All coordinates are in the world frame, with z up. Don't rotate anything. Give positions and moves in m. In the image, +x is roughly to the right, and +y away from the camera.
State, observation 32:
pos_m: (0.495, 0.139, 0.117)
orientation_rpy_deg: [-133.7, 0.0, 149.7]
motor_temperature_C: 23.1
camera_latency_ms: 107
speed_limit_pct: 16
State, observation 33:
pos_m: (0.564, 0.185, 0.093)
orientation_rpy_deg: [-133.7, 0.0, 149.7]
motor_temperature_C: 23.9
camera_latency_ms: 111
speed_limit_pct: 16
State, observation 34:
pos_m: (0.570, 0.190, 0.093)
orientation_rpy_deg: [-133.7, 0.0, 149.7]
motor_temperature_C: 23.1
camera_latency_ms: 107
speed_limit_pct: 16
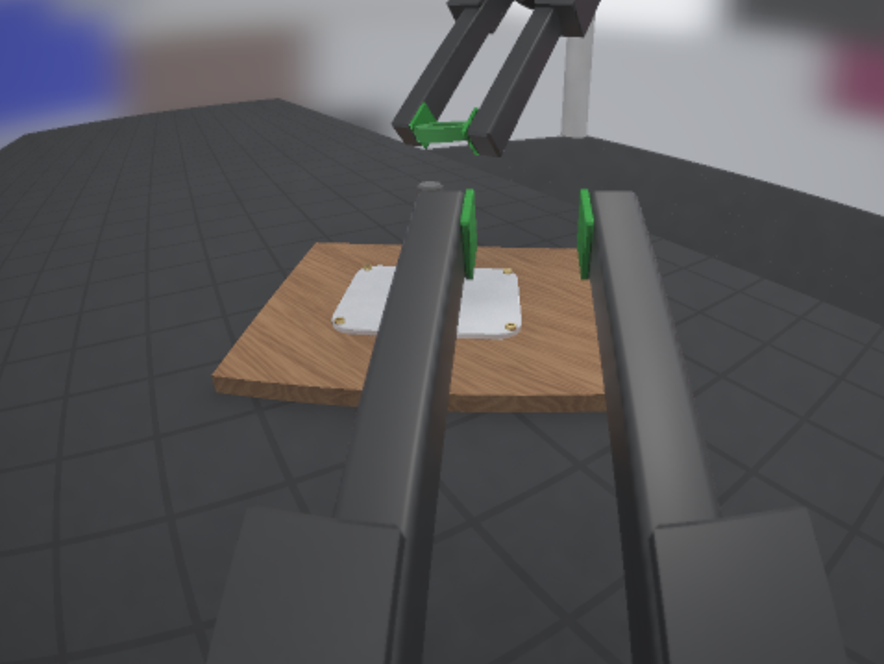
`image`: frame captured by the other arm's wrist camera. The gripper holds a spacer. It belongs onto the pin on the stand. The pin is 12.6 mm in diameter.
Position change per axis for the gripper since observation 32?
(0.075, 0.051, -0.024)

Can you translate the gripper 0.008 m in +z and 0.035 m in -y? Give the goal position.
(0.570, 0.155, 0.101)
